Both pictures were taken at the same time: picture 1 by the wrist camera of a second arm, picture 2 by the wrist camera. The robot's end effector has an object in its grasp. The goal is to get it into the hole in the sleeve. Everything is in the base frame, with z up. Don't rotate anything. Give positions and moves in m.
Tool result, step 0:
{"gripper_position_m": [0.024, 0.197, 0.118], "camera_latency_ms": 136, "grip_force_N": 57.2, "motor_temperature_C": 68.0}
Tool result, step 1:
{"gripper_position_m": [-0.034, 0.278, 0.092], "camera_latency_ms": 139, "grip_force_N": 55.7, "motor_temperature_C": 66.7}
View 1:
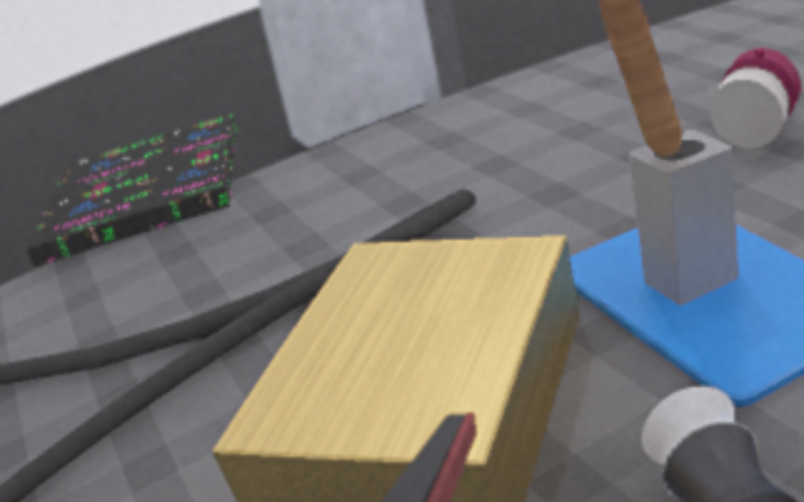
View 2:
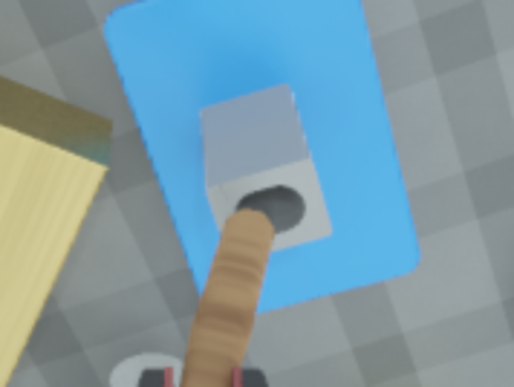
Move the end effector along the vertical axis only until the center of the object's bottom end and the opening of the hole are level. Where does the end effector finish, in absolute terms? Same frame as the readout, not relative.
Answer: [-0.034, 0.278, 0.091]
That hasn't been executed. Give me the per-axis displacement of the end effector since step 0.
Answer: [-0.058, 0.081, -0.026]
